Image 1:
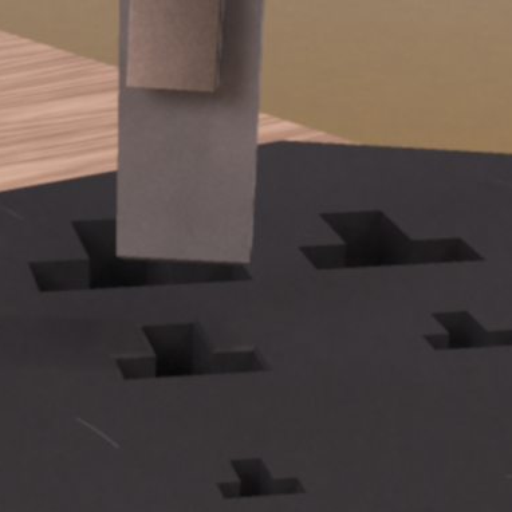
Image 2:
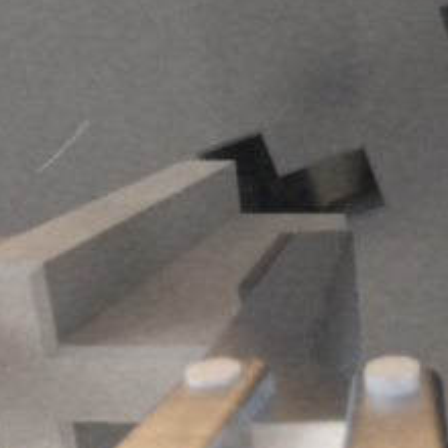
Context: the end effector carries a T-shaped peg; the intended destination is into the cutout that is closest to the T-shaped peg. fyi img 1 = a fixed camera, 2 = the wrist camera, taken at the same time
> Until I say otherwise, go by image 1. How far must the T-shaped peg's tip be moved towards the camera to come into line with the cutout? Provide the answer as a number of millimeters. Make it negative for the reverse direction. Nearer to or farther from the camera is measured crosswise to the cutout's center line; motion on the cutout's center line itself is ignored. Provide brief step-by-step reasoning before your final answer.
Image 1: tip at (188, 240), cutout at (181, 346)
Image 2: tip at (270, 237), cutout at (303, 202)
Let g be the gap along the axis, d the offset away from image 1's camera, and s the offset to the right in image 1
s ≈ 0.9 mm
In image 1 it looks 25.5 mm out along the axis: 0.93 g + 0.38 d = 25.5
In image 2 it looks 9.4 mm out along the axis: 0.3 g - 0.75 d + 0.59 s = 9.4
Solving: g = 27.7 mm, d = -0.7 mm
=> -0.7

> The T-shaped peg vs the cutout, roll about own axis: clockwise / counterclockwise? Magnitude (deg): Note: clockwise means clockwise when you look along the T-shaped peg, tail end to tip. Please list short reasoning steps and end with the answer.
Across its tip, its midline runs from (130, 237) to (247, 243)
Matched to the cutout, that would run from (130, 244) to (246, 236)
So it's rolled about 18° clockwise
=> 18° clockwise

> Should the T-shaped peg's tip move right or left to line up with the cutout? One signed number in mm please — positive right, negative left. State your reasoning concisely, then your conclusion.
Tip at (188, 240), cutout at (181, 346)
Gap along the axis ≈ 27.8 mm
Pushed straight in, it lands at (184, 347)
Its miss has a component of 3.6 px right
Scale that way ≈ 4.05 px/mm
Offset = 3.6 / 4.05 = 0.9 mm
=> -0.9

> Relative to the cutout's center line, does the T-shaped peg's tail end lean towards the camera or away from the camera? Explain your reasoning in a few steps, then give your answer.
If it were straight, the T-shaped peg would be seen about 71° from end-on
It's seen about 69° from end-on
Its tail end leans 71 - 69 = 2° towards the camera, so its tip points away from the camera
=> Towards
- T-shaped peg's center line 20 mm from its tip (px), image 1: (191, 160)
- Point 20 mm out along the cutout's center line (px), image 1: (183, 270)
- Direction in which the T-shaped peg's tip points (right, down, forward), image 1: [0.02, 0.87, 0.49]
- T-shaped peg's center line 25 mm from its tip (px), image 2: (227, 275)
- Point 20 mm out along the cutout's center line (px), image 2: (282, 223)
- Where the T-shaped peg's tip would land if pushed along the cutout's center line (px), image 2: (300, 206)

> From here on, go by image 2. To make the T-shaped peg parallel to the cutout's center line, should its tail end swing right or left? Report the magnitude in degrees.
2° right
